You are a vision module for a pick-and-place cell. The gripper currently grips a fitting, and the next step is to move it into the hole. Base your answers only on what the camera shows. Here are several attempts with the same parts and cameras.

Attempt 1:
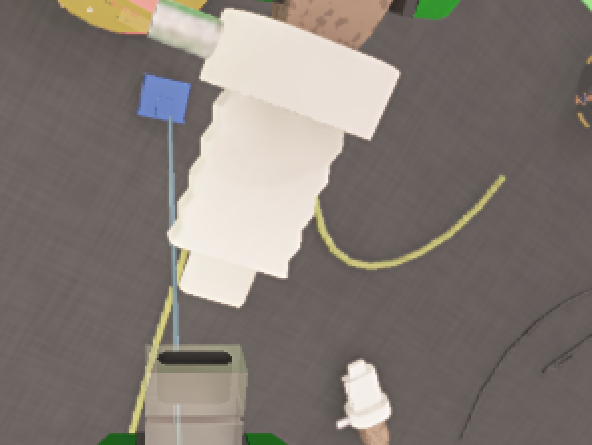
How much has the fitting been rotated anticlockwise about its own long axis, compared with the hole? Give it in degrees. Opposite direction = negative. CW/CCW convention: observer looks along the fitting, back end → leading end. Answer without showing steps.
+4

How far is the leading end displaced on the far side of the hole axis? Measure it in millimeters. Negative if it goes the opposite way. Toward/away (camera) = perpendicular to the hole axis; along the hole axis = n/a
+3.6

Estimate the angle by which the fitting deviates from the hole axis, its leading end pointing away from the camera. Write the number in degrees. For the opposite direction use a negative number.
-8

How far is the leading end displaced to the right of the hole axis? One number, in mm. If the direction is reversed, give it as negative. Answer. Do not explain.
+2.3
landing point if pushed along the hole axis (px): (207, 348)

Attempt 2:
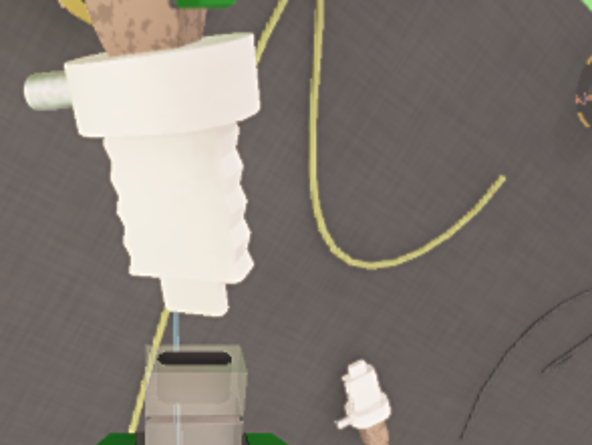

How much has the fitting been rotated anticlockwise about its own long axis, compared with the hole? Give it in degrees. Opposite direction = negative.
-28

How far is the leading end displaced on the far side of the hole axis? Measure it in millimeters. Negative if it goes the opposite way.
+3.4

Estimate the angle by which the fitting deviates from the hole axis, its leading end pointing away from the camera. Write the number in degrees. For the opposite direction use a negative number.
+1
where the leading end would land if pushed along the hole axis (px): (194, 348)

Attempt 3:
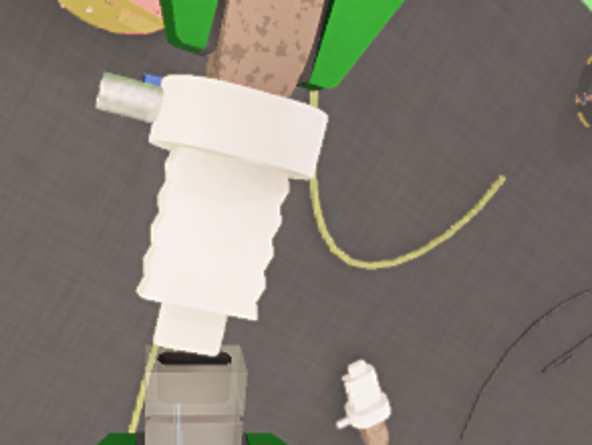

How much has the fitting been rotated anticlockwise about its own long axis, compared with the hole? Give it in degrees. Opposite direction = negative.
+6

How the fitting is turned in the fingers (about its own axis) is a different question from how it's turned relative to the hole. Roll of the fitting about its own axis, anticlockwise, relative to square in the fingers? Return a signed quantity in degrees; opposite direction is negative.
-6

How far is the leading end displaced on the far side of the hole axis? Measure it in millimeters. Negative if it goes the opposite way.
+0.3

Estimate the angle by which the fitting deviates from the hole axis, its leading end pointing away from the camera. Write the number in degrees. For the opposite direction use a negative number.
-19

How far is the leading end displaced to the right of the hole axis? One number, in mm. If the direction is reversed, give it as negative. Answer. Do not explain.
-1.7
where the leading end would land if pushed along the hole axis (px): (185, 357)

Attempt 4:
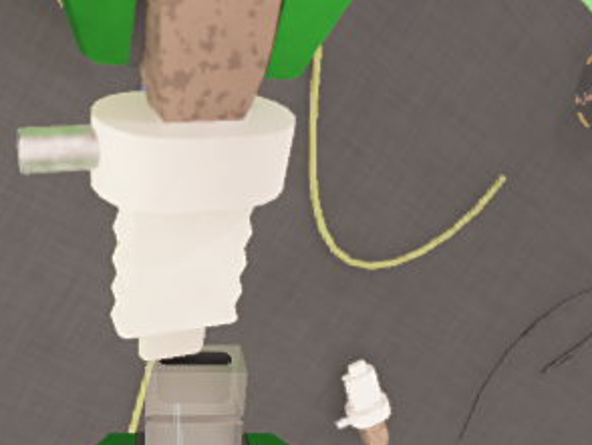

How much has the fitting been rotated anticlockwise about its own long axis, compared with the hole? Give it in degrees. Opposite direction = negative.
+17

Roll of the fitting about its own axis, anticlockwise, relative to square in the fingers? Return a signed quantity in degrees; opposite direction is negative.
+1

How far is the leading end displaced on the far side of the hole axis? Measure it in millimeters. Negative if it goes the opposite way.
+1.5

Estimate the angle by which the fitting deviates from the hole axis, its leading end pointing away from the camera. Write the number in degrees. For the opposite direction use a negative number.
+9

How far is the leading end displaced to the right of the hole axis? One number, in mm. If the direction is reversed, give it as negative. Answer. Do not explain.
-4.4
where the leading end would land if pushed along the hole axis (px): (170, 353)

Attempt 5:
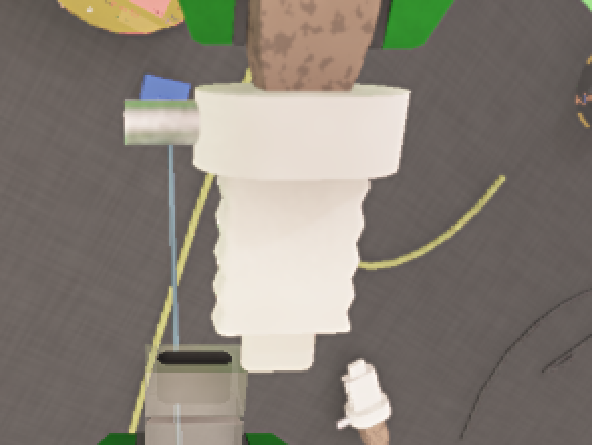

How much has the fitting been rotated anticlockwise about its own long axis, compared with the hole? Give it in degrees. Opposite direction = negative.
+3

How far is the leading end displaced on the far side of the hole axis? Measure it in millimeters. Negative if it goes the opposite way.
-4.6

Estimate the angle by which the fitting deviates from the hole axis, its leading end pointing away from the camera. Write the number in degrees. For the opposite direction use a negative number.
-2

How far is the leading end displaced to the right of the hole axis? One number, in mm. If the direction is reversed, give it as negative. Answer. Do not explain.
+14.0
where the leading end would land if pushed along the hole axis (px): (274, 381)

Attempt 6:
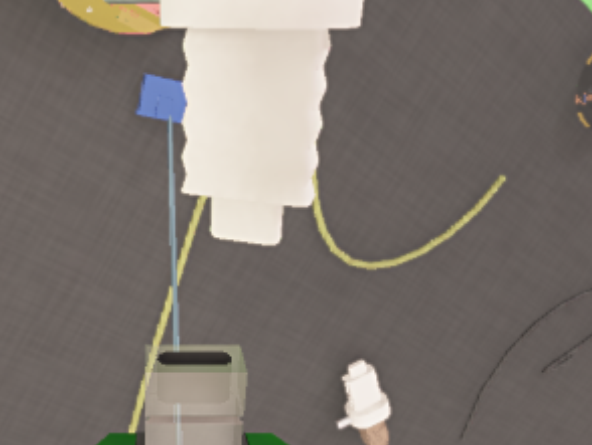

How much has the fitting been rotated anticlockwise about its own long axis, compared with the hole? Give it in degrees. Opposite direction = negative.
-23

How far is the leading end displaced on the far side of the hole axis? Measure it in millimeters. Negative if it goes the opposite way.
+5.7

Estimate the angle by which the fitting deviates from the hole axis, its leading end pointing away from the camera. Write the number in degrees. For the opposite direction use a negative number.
+1

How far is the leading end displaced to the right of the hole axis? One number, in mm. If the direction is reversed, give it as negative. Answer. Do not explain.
+7.6
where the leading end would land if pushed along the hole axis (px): (237, 344)

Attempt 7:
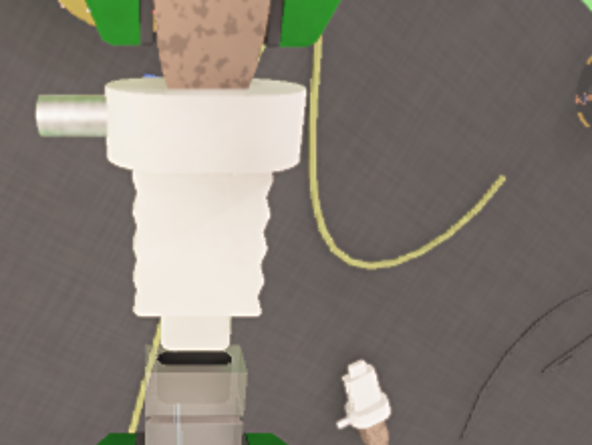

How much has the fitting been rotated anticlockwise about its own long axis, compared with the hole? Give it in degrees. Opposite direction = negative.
0

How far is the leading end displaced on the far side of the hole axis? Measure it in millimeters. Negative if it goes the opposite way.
0.0

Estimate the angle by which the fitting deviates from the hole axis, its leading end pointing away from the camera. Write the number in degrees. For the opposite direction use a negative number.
0

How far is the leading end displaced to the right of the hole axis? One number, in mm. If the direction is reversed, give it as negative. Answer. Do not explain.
0.0
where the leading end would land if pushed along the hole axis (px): (194, 358)

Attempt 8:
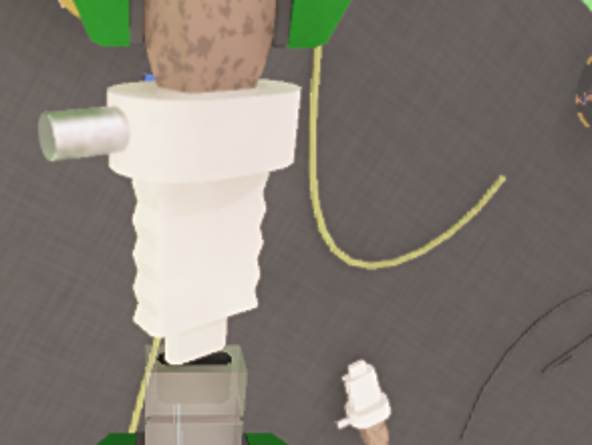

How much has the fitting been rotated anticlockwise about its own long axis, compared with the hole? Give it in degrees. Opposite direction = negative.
+31

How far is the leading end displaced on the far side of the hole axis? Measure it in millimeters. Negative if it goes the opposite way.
-2.3

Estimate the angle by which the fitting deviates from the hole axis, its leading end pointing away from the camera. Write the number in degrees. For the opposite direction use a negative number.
0

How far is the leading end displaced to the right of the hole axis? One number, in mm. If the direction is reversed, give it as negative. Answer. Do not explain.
+0.1
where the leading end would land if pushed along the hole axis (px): (195, 365)
